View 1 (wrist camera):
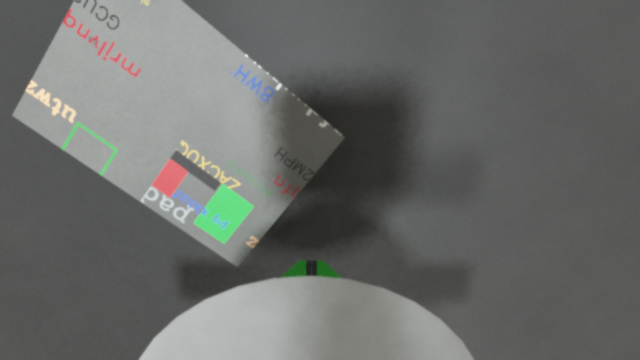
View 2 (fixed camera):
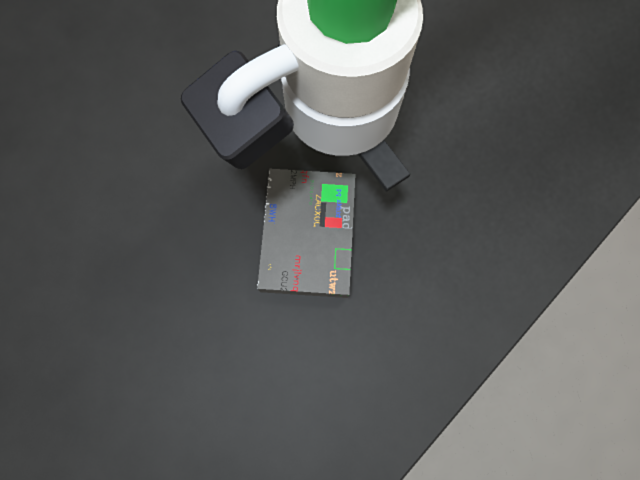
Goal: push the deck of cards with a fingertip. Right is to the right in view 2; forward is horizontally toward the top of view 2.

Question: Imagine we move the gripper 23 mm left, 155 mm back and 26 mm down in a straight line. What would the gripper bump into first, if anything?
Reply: The deck of cards
